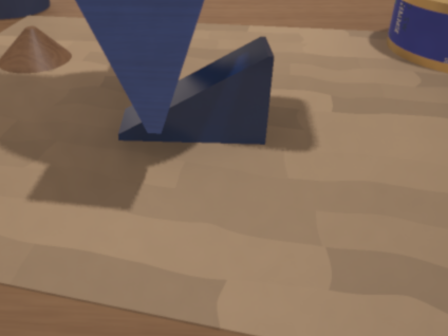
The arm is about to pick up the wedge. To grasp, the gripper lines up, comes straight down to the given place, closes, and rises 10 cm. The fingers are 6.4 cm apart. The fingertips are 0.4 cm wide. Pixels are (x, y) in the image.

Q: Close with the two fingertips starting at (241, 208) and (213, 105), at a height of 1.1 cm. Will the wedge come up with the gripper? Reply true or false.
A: false
